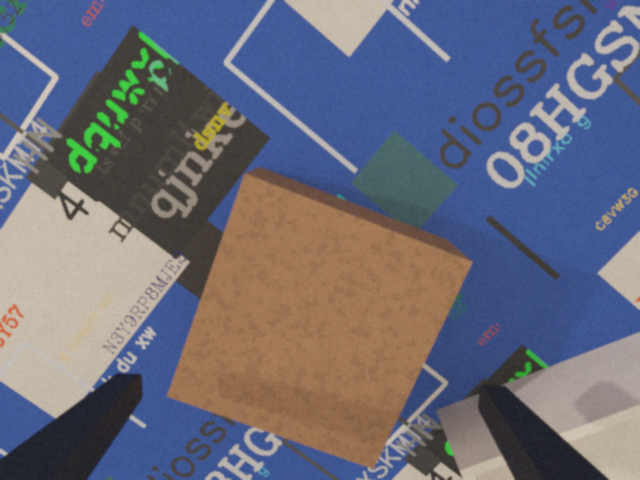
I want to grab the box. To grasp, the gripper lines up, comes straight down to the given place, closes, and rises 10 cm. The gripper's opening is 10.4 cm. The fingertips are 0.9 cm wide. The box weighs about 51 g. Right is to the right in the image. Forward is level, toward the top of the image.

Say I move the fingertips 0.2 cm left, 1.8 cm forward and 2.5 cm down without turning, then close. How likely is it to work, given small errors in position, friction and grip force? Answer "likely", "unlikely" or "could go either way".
likely

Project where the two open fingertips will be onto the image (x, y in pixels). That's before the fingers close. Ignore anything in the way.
(160, 302) and (454, 311)

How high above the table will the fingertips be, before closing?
2.1 cm
